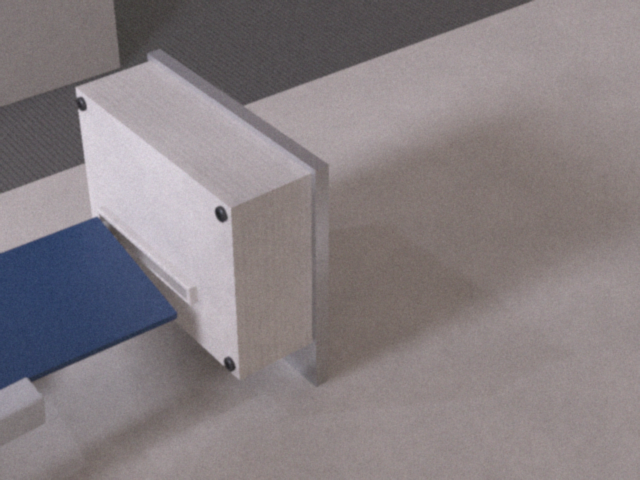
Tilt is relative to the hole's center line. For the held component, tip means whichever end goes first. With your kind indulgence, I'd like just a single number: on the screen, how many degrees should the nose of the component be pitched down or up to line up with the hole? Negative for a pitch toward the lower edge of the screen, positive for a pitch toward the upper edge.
+2°
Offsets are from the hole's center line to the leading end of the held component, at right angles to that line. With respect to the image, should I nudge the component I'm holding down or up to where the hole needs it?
up
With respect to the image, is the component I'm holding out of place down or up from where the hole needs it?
down
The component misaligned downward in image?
Yes
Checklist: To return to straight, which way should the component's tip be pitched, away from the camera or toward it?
The tip should be pitched 2° away from the camera.
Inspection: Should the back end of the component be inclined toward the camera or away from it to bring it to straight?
The back end should be inclined 2° toward the camera.
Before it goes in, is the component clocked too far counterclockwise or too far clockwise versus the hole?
clockwise
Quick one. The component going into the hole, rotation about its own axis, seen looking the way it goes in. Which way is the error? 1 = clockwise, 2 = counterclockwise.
1
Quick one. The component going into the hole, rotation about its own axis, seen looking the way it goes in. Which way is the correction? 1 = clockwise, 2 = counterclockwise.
2
